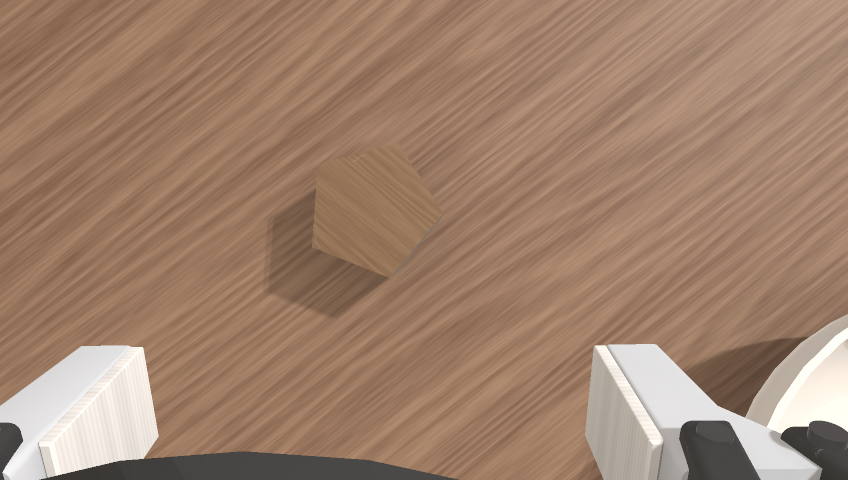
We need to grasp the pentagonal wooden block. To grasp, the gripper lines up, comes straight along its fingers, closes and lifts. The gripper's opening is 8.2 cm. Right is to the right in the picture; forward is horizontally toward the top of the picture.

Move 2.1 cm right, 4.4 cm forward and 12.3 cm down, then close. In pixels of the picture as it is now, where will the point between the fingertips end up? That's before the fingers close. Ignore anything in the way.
[450, 211]

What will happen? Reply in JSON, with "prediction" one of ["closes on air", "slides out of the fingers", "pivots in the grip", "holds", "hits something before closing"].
{"prediction": "hits something before closing"}
